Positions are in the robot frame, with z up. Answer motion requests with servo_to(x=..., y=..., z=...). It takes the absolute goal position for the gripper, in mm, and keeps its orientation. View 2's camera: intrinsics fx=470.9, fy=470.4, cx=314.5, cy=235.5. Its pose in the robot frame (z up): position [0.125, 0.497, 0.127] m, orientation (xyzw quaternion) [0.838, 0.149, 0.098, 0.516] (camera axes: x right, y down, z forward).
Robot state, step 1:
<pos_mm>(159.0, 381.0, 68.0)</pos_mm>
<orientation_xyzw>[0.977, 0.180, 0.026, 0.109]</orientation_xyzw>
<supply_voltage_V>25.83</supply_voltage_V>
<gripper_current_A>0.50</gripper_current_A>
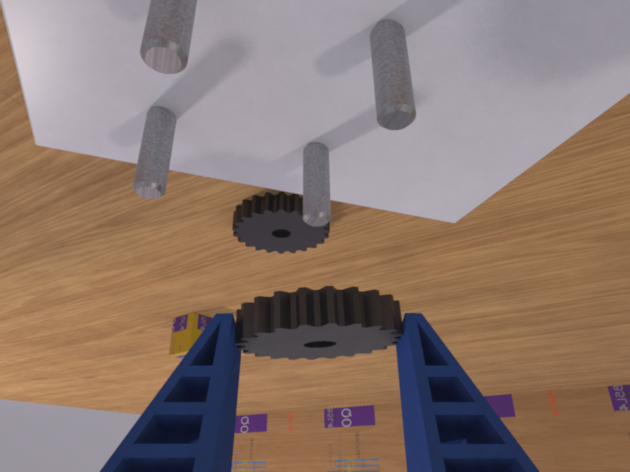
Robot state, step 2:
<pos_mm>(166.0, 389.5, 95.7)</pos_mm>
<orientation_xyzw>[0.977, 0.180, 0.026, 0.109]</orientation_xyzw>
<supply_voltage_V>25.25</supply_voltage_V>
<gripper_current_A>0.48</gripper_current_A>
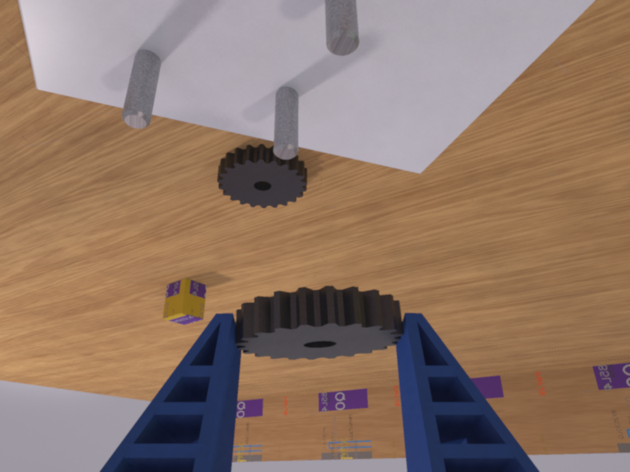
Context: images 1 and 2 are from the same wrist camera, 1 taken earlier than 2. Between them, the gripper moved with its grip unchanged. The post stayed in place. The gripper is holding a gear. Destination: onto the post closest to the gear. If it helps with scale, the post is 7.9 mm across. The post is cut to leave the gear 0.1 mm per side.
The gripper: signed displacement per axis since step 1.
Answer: (7.0, 8.5, 27.7)
